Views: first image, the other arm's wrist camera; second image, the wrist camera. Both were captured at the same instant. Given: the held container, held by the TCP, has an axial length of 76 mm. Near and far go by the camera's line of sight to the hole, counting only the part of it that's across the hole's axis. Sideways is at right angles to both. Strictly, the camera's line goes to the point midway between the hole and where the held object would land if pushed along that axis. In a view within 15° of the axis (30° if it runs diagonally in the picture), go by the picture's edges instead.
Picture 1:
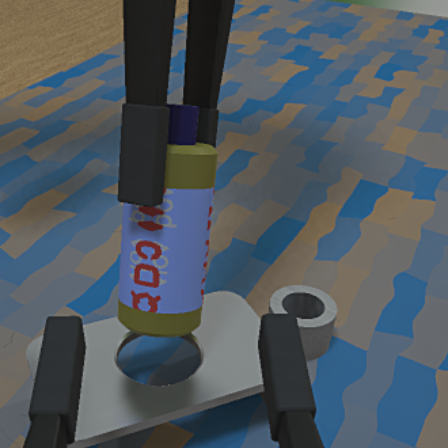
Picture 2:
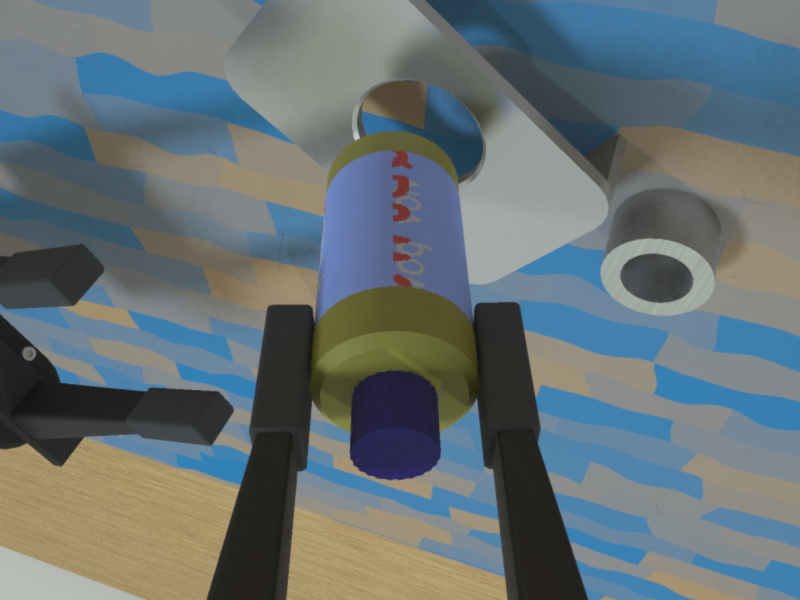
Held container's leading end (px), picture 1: x=158, y=323
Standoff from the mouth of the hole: 15.9 mm
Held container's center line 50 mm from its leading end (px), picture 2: x=394, y=339

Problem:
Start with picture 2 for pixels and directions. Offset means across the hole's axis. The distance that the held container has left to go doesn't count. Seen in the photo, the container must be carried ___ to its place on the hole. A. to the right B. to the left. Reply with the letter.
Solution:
A
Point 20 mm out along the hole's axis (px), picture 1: x=158, y=313
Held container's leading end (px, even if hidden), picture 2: x=392, y=182
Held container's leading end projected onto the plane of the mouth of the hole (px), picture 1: x=158, y=355
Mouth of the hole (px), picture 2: x=417, y=140

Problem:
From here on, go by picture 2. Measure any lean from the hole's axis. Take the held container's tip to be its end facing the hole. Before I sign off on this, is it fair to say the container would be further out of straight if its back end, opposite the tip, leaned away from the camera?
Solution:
No

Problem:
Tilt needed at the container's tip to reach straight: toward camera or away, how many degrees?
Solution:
Toward, 13°

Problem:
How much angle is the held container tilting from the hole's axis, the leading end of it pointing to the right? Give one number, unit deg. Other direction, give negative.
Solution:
-16

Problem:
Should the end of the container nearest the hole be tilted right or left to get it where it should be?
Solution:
right
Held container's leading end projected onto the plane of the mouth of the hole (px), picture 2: x=413, y=140
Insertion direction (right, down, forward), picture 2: [0.32, -0.73, 0.60]
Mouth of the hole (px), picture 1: x=159, y=353
